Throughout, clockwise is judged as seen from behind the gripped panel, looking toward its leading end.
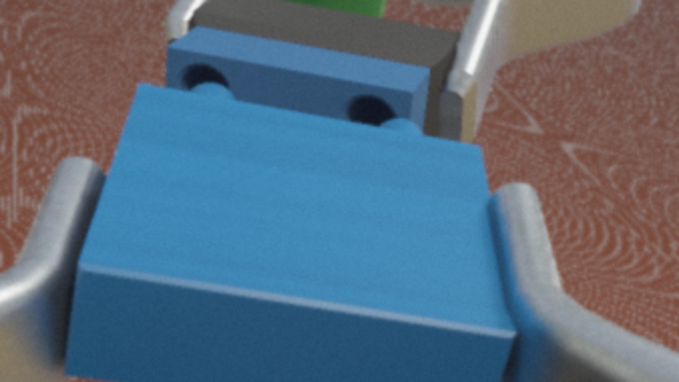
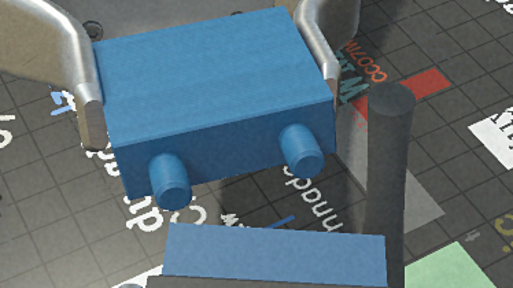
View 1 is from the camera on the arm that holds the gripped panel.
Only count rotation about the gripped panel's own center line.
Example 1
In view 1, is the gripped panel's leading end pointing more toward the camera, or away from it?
away
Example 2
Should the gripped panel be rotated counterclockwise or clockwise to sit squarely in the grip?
counterclockwise
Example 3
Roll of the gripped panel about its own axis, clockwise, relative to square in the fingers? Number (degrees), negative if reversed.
7.8
